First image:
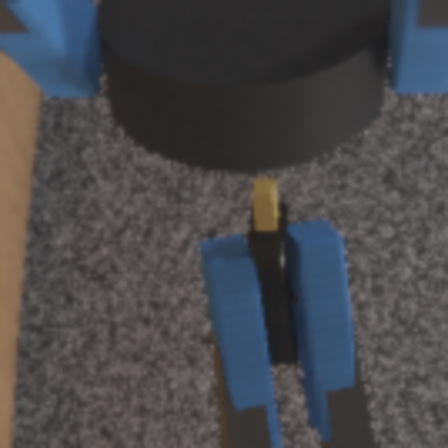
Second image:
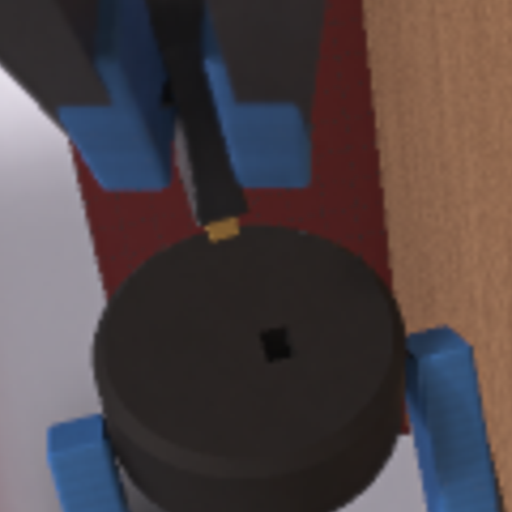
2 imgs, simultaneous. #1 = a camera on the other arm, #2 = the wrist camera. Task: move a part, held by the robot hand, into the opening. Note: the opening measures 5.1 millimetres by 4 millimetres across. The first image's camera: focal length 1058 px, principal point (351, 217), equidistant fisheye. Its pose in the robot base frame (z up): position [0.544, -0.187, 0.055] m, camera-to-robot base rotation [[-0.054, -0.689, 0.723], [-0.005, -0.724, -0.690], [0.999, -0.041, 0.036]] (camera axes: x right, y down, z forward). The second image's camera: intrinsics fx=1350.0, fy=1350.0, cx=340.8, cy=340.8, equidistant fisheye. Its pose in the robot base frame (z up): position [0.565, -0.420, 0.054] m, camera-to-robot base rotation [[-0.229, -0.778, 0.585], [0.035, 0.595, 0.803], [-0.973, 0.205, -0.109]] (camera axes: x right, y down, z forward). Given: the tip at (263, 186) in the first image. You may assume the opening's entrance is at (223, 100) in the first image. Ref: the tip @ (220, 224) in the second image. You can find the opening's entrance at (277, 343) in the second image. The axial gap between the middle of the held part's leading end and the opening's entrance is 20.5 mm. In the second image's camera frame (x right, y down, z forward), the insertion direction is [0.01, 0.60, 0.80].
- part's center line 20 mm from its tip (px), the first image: (274, 278)
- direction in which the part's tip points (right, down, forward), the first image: [-0.04, -0.78, -0.62]
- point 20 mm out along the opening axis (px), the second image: (270, 241)
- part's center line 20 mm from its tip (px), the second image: (198, 114)
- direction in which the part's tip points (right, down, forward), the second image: [0.04, 0.51, 0.86]
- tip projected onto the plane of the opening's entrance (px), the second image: (232, 329)
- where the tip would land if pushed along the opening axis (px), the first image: (259, 84)
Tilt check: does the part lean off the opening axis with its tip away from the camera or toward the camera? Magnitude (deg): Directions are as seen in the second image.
6° away
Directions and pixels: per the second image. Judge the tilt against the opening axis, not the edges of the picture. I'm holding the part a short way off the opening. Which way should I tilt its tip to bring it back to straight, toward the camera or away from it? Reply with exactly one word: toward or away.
toward
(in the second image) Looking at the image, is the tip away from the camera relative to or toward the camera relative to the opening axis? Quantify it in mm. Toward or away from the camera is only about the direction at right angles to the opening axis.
3.1 mm away
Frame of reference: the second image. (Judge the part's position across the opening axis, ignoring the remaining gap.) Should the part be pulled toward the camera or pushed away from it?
pulled
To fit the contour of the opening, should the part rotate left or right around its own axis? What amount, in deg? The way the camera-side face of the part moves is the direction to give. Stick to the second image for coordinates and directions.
Unclear from this view: probably between 10° left and 26° right. A closer look or another angle would help.
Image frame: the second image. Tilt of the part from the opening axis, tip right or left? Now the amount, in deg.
3° right
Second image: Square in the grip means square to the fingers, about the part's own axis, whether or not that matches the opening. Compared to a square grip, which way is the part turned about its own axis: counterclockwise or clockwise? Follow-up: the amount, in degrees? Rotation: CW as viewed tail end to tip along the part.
Unclear from this view: probably between 6° clockwise and 30° counterclockwise. A closer look or another angle would help.
